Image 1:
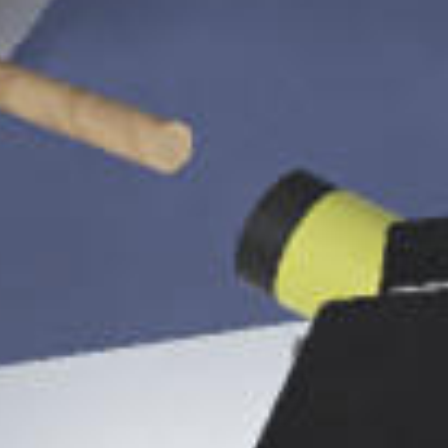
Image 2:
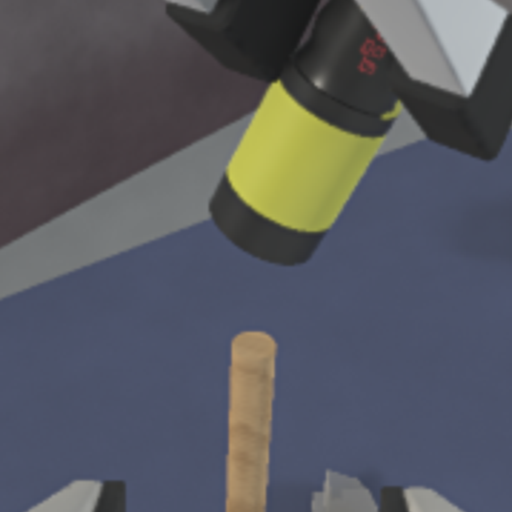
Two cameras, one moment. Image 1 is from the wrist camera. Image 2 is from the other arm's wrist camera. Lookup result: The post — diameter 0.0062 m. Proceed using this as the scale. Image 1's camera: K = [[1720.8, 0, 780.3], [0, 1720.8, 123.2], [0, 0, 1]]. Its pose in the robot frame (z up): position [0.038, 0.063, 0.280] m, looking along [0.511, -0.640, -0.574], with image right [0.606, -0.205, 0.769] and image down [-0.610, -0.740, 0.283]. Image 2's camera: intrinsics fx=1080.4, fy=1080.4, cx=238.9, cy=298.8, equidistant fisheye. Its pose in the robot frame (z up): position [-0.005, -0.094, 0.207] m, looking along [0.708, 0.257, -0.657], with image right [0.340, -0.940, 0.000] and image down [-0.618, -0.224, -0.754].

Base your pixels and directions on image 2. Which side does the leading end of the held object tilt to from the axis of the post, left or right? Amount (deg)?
Left, 23°
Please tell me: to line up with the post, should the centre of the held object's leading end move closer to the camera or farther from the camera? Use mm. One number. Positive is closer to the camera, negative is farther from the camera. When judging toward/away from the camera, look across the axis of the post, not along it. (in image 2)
-4
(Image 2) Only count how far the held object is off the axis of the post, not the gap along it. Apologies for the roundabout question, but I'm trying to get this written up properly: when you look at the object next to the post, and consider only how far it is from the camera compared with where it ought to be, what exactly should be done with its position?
Move it farther from the camera
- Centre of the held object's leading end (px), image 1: [273, 225]
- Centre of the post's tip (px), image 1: [171, 147]
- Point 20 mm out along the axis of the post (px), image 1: [279, 187]
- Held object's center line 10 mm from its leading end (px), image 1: [347, 263]
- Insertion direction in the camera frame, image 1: [-0.82, -0.23, 0.53]
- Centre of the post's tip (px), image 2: [253, 345]
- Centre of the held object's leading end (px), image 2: [261, 227]
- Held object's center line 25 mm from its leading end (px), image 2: [355, 63]
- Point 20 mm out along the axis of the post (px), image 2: [259, 224]
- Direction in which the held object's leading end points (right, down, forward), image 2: [-0.42, 0.72, 0.56]
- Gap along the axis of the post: 22 mm
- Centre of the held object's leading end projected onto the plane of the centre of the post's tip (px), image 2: [254, 365]
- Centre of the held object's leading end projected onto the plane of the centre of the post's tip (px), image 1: [151, 178]
